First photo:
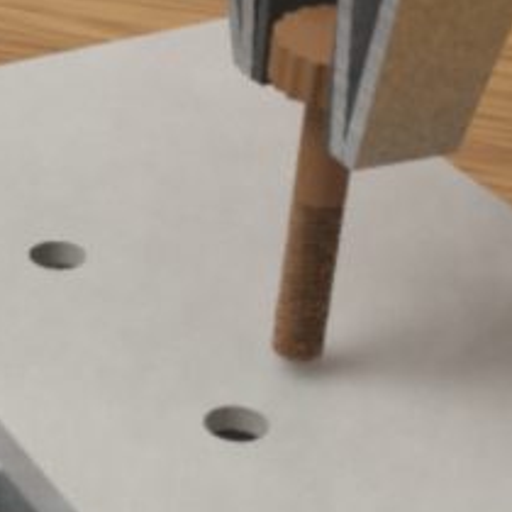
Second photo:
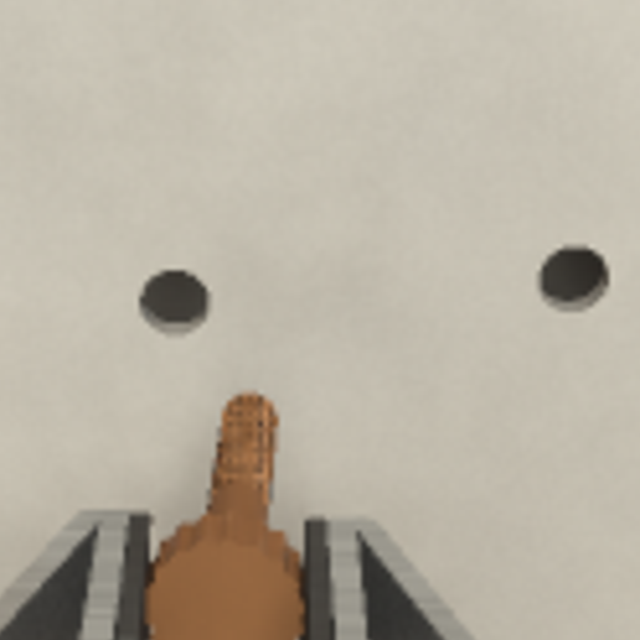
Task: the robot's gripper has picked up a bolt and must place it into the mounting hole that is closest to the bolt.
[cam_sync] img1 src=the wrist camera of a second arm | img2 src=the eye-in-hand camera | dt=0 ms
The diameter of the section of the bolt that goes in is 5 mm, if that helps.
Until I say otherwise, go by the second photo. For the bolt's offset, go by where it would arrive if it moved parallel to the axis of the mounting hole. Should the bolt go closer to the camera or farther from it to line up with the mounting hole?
Closer
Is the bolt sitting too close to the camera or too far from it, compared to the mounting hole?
Too far
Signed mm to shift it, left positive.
7.0 mm
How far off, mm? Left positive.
-7.0 mm
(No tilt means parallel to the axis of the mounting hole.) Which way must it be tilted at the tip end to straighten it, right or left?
left
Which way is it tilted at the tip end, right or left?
right
